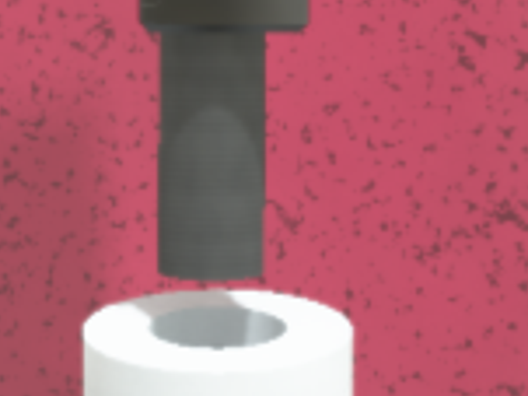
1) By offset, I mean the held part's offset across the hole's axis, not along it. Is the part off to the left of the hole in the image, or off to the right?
It's off to the left.
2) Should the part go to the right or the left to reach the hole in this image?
The right
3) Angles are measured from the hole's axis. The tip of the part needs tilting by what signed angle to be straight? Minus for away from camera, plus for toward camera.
-5°
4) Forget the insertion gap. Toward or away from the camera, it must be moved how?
Toward the camera
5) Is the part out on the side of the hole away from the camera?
Yes
